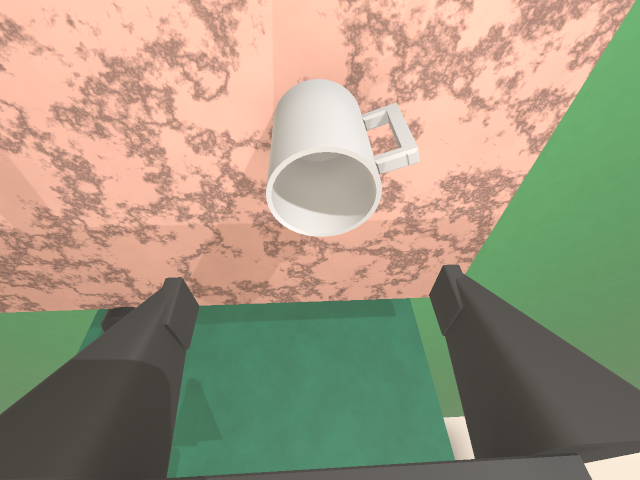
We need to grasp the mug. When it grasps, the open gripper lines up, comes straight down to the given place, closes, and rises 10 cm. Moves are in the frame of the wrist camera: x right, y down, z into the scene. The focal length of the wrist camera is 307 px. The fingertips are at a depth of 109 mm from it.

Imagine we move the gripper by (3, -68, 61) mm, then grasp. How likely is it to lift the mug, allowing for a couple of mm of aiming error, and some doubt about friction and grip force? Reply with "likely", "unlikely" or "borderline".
unlikely
